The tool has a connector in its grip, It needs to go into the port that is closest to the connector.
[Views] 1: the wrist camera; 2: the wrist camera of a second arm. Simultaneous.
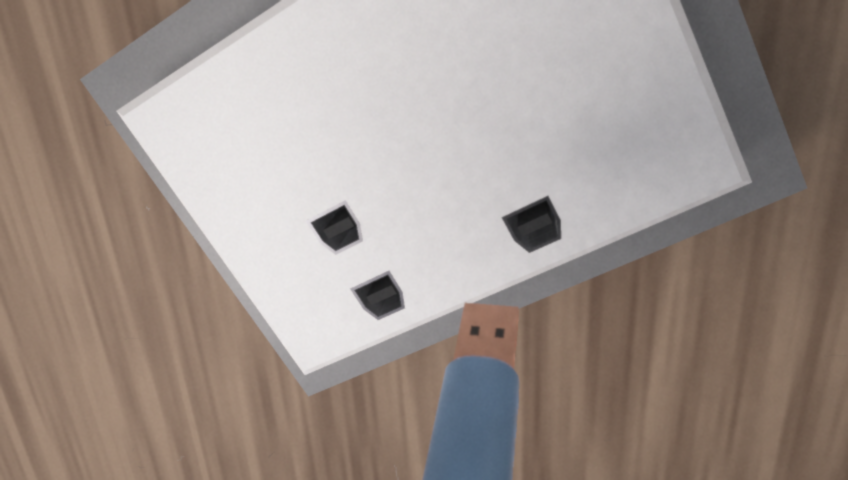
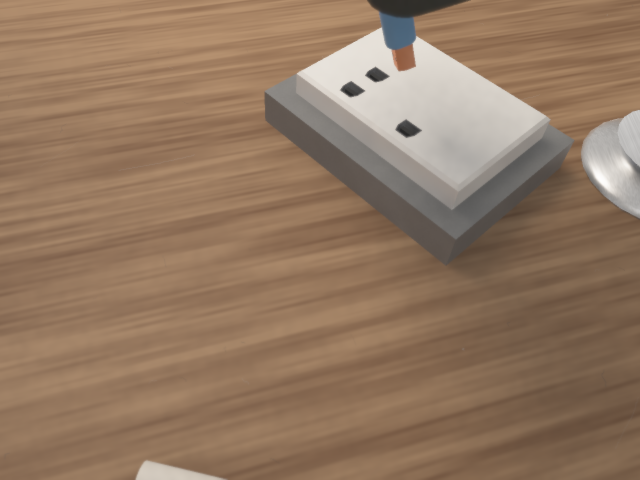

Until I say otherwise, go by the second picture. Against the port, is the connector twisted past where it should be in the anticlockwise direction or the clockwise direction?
clockwise
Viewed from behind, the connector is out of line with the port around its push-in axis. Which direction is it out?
Clockwise
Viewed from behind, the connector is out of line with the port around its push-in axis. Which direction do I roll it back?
Counterclockwise
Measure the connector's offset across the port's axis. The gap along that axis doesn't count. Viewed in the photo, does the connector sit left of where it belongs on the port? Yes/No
Yes
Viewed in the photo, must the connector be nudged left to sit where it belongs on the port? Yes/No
No
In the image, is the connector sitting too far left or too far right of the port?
Left
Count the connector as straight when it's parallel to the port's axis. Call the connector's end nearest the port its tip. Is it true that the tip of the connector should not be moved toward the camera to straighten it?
No
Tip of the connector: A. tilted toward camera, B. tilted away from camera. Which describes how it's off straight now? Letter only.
B
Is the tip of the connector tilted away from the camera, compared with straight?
Yes
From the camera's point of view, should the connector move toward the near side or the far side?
Toward the near side.
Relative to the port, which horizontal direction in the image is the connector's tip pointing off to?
Right
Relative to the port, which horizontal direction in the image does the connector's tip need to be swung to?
Left
